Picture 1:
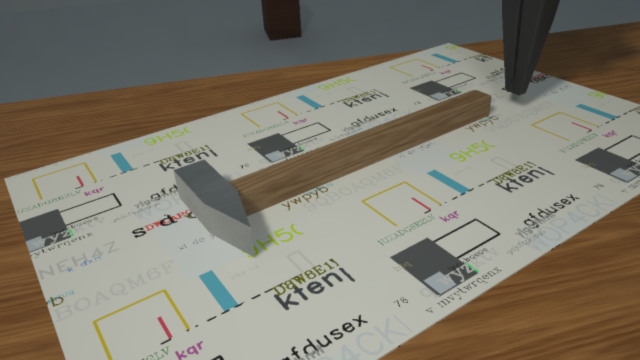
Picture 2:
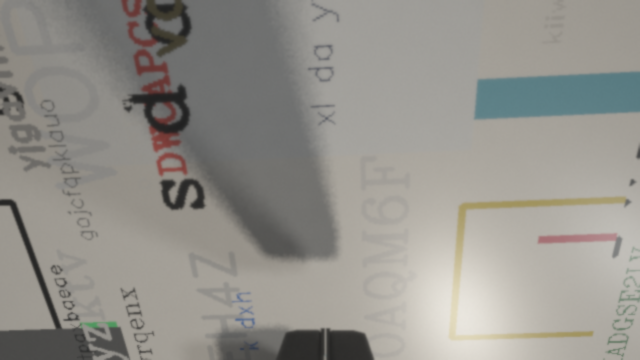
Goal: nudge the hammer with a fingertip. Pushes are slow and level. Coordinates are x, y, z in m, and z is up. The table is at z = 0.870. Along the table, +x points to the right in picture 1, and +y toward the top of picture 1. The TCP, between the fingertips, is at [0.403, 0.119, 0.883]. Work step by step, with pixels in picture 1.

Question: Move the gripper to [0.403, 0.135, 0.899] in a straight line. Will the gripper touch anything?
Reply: Path of the gripper's tip: [515, 92] to [511, 66]
Height above the table: 0.013 m to 0.029 m
Nothing is in the way.
Answer: No.
